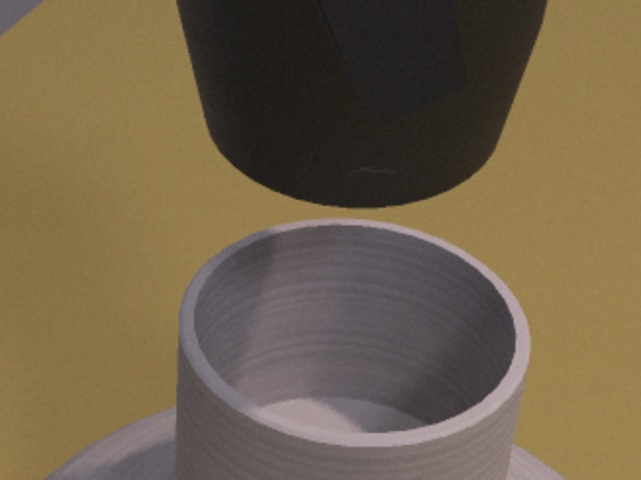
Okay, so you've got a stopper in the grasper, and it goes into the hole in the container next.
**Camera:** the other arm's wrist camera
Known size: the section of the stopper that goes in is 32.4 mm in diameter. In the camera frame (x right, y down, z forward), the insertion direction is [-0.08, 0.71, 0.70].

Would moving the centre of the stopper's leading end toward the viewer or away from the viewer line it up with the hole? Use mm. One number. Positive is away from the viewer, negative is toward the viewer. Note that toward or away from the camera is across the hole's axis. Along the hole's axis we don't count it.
-0.4

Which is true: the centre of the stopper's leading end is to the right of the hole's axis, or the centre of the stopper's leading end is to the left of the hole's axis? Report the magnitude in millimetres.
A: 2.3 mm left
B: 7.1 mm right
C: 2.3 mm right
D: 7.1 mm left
A

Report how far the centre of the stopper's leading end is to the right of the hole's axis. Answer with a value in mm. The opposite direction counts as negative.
-2.3

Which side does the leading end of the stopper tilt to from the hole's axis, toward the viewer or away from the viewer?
Away

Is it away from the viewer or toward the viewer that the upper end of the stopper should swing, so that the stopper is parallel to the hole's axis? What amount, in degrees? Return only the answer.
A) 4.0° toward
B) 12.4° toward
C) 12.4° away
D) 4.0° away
D

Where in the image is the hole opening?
(355, 322)

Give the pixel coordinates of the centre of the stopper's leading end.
(353, 111)

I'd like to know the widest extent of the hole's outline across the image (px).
323 px

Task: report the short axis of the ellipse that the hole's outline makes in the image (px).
206 px

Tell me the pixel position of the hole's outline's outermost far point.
(365, 226)

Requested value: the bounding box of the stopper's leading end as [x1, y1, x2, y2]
[205, 24, 501, 207]

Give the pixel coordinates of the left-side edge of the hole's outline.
(195, 306)

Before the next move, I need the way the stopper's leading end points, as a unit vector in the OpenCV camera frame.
[-0.04, 0.67, 0.75]

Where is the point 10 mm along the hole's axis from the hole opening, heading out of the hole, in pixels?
(364, 244)

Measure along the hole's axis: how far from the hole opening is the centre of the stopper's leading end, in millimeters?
24.9 mm

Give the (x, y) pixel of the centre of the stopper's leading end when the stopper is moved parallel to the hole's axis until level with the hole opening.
(333, 317)

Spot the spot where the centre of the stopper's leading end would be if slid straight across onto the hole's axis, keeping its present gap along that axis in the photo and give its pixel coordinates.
(378, 116)
